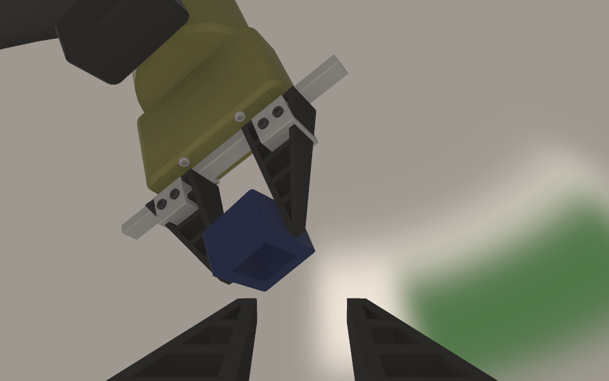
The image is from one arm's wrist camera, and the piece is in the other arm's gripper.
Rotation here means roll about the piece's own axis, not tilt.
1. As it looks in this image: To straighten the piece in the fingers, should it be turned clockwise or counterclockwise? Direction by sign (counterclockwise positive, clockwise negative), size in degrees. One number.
-7

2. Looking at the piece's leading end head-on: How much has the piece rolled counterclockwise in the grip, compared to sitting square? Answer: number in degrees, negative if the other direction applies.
7

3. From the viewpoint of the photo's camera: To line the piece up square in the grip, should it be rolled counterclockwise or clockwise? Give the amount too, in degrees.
Clockwise, 7°

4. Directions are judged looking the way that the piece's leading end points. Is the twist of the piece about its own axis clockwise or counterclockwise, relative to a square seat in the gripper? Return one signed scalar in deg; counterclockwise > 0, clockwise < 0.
-7

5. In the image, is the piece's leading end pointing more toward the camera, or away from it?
Toward
